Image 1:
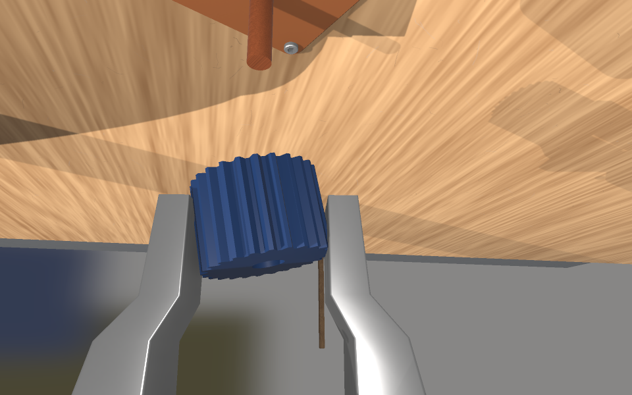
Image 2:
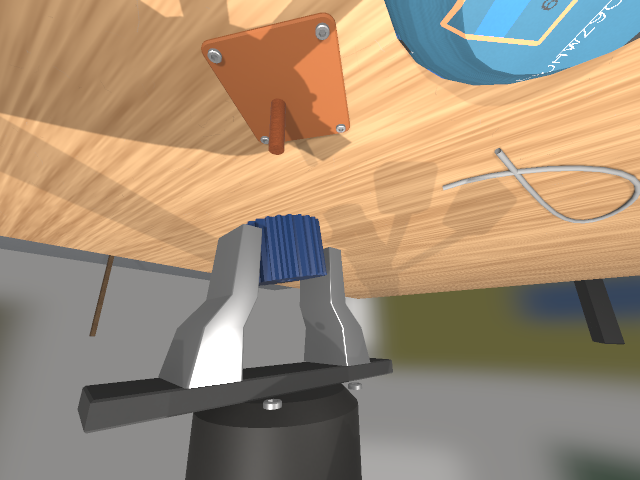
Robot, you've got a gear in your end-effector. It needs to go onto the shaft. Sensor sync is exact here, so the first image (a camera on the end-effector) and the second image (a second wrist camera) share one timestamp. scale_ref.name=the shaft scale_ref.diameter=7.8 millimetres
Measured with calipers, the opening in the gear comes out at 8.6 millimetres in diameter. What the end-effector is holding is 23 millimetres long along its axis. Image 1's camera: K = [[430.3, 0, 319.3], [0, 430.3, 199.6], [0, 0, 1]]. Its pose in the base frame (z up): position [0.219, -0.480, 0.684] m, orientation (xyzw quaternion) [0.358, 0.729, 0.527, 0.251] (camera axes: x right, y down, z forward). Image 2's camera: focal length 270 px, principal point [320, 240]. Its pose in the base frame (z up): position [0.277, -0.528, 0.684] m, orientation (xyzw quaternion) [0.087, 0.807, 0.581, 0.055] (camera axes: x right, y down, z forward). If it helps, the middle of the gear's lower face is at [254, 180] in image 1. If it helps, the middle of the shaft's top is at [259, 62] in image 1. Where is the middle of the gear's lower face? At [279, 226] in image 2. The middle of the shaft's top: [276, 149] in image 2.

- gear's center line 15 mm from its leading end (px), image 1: [262, 232]
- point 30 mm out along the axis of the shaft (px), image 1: [255, 149]
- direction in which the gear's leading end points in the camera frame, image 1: [-0.20, -0.93, 0.29]
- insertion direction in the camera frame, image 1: [-0.01, -0.95, 0.32]
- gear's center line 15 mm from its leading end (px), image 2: [284, 260]
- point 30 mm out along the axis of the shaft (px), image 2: [273, 205]
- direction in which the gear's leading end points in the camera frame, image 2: [-0.14, -0.97, 0.18]
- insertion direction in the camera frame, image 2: [-0.01, -0.95, 0.32]
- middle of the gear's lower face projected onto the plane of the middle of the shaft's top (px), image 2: [283, 145]
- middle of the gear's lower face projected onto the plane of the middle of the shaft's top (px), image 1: [259, 52]
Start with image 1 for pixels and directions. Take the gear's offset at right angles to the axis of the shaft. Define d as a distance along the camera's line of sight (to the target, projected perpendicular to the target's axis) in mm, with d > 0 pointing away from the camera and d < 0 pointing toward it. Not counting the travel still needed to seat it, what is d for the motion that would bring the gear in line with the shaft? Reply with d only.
5.0
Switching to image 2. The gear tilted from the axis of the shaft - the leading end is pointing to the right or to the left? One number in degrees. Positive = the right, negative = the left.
-9
